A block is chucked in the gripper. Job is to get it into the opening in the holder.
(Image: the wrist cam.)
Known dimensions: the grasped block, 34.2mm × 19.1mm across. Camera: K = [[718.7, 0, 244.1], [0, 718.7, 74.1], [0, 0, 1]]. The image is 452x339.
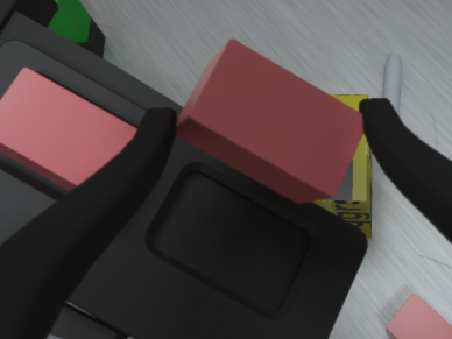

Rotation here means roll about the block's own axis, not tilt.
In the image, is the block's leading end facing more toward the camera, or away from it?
away
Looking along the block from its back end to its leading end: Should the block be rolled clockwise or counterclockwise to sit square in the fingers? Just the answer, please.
counterclockwise
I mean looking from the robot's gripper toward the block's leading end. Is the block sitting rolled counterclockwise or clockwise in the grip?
clockwise
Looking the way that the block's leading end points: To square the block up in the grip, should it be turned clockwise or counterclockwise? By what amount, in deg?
29° counterclockwise
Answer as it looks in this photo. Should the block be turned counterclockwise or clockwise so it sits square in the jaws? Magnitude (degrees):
29° counterclockwise
